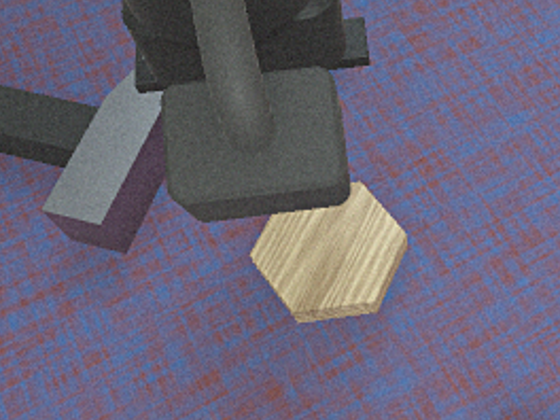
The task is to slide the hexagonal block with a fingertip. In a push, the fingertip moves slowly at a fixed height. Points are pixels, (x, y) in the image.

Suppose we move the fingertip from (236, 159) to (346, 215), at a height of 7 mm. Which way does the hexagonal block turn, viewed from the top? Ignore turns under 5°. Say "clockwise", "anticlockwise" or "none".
clockwise
